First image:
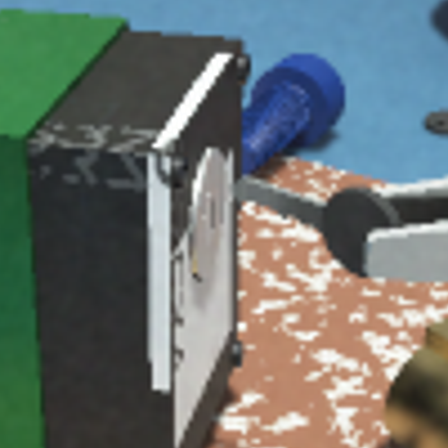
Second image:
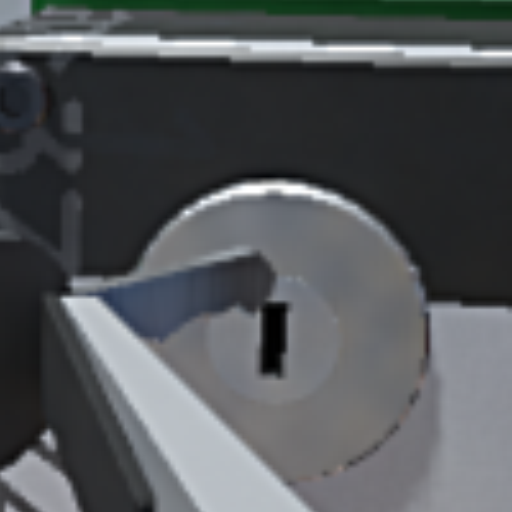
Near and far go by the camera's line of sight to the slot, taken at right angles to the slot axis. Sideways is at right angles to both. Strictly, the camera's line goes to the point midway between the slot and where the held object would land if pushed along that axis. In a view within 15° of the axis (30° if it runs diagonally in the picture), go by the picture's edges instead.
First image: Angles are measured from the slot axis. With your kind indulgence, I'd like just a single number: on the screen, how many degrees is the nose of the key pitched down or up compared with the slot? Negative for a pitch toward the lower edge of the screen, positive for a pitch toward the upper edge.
+11°
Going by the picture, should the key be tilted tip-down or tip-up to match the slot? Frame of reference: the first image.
tip-down
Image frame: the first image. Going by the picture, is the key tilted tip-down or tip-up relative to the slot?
tip-up
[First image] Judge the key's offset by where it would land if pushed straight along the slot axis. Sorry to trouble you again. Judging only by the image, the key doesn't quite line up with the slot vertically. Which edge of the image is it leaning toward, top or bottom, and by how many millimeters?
Top, 6.5 mm
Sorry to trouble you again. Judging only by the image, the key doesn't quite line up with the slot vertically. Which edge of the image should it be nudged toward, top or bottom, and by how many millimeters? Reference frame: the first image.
Bottom, 6.5 mm
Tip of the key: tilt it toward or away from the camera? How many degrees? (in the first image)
Toward, 28°
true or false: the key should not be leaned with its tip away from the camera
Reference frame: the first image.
true
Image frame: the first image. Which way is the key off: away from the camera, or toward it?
toward
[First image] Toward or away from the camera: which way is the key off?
Toward the camera
